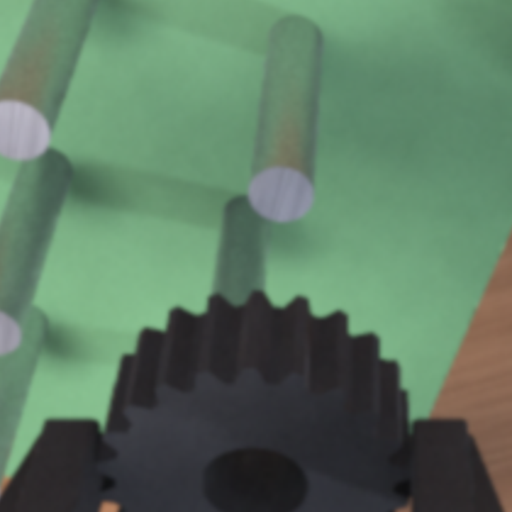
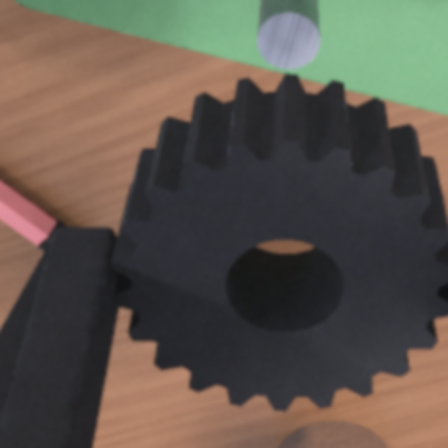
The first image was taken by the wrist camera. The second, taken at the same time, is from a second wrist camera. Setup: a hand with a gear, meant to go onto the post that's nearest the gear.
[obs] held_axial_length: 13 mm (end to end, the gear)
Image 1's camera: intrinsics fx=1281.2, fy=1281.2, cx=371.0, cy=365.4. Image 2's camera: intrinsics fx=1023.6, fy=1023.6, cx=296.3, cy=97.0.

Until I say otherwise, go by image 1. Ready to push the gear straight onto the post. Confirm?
Yes. It's lined up and straight, so slide it straight on.
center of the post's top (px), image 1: [281, 194]
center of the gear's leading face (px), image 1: [261, 405]
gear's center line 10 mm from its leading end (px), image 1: [256, 466]
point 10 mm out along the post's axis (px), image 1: [277, 235]
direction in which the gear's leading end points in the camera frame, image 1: [0.00, -0.66, 0.75]
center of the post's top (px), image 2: [288, 41]
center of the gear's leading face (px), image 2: [286, 211]
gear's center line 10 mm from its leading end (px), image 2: [285, 268]
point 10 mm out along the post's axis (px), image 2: [288, 73]
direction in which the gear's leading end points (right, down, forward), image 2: [0.00, -0.50, 0.87]
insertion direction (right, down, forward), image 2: [0.00, -0.50, 0.87]
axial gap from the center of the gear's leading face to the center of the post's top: 43.5 mm
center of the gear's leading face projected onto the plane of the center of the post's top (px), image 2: [288, 36]
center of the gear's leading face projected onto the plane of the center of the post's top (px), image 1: [281, 199]
